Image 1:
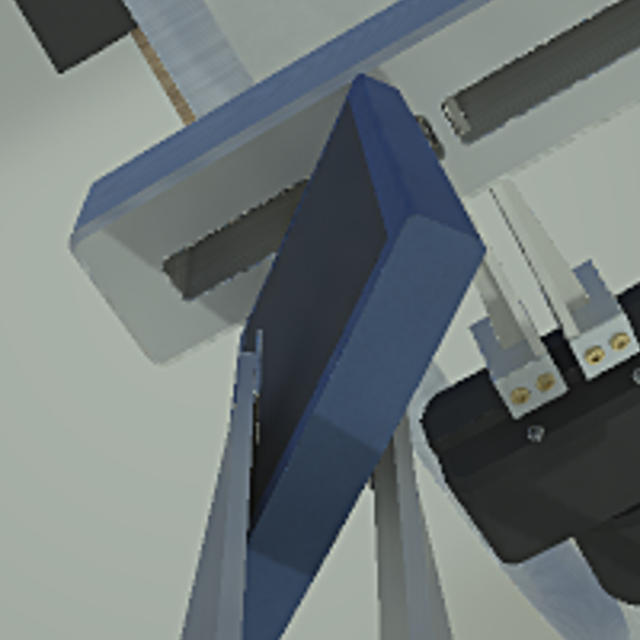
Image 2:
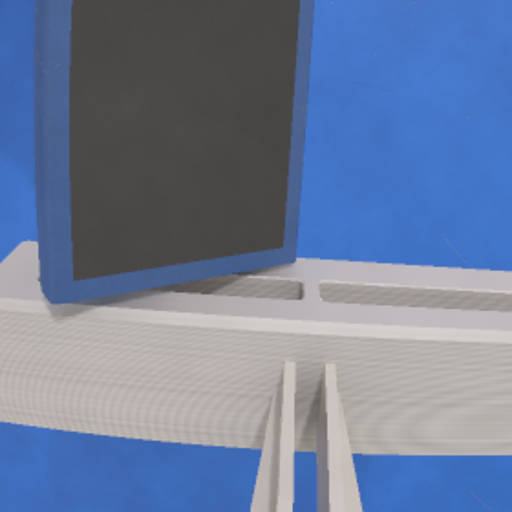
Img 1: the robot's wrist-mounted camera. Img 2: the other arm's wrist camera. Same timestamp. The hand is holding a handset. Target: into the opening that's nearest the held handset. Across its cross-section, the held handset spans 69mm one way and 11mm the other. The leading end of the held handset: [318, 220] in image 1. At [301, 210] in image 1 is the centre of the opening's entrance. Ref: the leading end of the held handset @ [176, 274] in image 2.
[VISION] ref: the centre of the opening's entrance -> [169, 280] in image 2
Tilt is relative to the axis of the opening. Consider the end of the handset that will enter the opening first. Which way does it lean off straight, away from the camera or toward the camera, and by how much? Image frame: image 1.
Away from the camera, 4°
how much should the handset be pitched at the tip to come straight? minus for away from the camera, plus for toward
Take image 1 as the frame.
+4°
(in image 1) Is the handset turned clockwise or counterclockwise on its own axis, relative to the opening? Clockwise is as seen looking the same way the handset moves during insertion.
counterclockwise
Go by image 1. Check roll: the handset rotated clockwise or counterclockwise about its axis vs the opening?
counterclockwise
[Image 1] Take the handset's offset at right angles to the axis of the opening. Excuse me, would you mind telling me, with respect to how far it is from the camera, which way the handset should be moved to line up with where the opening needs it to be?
Nearer the camera
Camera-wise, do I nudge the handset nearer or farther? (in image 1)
nearer
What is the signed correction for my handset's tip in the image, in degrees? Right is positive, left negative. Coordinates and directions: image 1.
-2°
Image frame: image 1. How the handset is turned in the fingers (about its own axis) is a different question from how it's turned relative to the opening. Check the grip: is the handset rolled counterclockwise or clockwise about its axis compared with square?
clockwise
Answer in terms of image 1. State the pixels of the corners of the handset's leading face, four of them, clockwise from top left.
[357, 71], [403, 90], [280, 357], [237, 340]
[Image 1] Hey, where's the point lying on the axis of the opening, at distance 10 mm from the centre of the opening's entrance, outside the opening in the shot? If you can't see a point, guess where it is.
[303, 226]
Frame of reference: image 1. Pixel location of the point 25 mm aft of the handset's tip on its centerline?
[320, 255]
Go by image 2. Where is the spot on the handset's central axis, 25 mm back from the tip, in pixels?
[178, 178]
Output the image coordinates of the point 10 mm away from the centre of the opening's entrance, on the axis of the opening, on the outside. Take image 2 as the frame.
[168, 245]
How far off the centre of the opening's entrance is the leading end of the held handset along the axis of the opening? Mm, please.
3.1 mm
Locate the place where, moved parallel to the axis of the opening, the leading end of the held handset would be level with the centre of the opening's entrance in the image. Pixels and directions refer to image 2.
[176, 286]
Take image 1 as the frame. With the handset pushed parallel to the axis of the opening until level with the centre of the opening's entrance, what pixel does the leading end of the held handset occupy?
[317, 215]
